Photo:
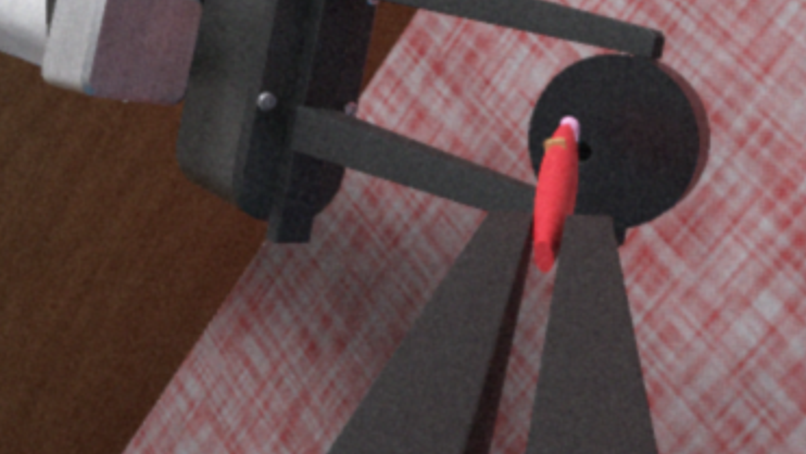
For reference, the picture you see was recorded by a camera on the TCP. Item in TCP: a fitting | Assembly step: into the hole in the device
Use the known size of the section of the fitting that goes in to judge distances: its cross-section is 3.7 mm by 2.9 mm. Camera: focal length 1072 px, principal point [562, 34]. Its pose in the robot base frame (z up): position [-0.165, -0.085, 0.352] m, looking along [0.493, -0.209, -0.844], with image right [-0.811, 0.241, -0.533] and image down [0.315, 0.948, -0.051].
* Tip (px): [569, 127]
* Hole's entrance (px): [581, 152]
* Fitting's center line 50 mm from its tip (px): [553, 209]
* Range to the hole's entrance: 20.7 cm
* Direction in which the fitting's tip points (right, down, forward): [0.05, -0.14, 0.99]
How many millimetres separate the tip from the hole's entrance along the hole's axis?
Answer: Unclear from nearly end-on: about 8 to 30 mm. A look from the side would help.
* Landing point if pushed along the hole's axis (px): [585, 124]
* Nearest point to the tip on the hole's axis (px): [565, 156]
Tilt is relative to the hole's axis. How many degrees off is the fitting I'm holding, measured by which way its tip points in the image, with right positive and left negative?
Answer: -12.4°
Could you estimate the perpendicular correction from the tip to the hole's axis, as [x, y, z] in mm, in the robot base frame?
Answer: [2.3, 4.7, 0.2]
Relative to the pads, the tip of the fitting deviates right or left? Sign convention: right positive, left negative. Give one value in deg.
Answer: 0.0
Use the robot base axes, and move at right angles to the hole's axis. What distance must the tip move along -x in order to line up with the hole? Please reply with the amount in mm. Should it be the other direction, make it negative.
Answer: -2.3
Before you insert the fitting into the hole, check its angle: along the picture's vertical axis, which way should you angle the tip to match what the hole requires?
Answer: Down
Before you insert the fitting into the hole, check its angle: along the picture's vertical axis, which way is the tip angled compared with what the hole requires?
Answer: Up
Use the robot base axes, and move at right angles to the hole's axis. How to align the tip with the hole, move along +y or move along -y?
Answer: +y
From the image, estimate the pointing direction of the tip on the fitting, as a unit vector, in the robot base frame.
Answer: [0.41, -0.32, -0.86]
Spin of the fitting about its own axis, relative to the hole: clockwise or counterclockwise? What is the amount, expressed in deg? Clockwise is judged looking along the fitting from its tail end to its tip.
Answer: Hard to tell from this view: probably between 7.0° counterclockwise and 34.0° counterclockwise. A closer look or another angle would help.
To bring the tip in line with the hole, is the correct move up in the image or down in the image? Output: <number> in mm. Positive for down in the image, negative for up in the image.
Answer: 5.2
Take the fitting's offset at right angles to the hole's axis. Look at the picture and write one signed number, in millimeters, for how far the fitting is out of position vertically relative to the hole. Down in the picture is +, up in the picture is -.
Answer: -5.2 mm
